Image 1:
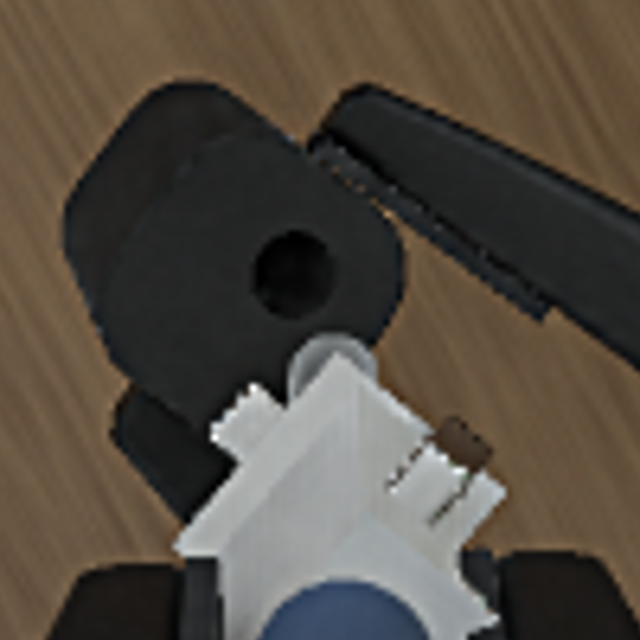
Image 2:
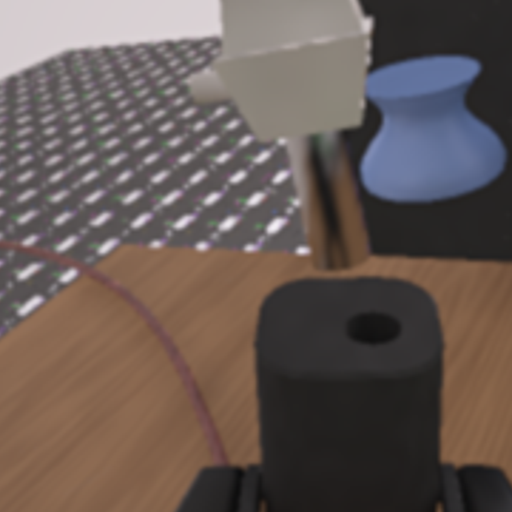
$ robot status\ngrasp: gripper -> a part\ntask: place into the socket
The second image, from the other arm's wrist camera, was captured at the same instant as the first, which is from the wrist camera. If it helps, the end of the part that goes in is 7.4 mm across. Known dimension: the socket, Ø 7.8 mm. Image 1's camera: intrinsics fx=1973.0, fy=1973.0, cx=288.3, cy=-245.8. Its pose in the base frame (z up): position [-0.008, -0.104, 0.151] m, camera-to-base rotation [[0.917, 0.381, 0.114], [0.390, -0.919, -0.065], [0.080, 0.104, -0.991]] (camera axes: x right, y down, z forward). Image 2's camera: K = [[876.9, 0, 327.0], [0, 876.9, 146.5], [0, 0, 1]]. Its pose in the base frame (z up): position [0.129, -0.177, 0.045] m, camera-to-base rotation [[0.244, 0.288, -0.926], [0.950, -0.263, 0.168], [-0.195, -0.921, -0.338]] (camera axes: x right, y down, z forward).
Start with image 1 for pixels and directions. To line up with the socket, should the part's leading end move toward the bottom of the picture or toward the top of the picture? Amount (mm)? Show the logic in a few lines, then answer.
Leading end at (334, 377), socket at (294, 275)
Gap along the axis ≈ 12.3 mm
Pushed straight in, it lands at (302, 337)
Its miss has a component of 62.8 px toward the bottom of the picture
Scale that way ≈ 11.39 px/mm
Offset = 62.8 / 11.39 = 5.5 mm
So: 5.5 mm up
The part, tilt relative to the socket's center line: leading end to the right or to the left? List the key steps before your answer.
Leading end at (334, 377)
30 mm back along its center line: (339, 533)
If it were straight, that would be at (435, 504)
The difference has a component of 93.5 px to the left
At about 14.44 px/mm, that's 93.5 / 14.44 = 6.5 mm
Its rear end leans asin(6.5 / 30) = 13° that way, so its leading end points to the right
So: right
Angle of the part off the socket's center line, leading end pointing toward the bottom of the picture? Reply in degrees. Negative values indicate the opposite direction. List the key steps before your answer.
Leading end at (334, 377)
30 mm back along its center line: (339, 533)
If it were straight, that would be at (435, 504)
The difference has a component of 26.4 px toward the bottom of the picture
At about 15.01 px/mm, that's 26.4 / 15.01 = 1.8 mm
Its rear end leans asin(1.8 / 30) = 3° that way, so its leading end points toward the top of the picture
So: -3
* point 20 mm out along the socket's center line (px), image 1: (347, 334)
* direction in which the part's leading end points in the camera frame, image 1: [0.01, -0.03, 1.00]
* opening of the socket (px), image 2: (372, 328)
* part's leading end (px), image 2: (341, 260)
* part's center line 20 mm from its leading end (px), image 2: (309, 103)
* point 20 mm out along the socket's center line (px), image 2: (372, 189)
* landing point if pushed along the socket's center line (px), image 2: (342, 345)
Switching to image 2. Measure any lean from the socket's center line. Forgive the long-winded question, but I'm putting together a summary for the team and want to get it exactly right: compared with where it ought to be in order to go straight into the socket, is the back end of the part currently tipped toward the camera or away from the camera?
Away
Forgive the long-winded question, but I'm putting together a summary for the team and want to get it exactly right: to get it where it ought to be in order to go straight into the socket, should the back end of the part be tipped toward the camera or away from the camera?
Toward
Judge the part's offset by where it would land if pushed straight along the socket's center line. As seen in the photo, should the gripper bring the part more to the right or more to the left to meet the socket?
It should bring it more to the right.
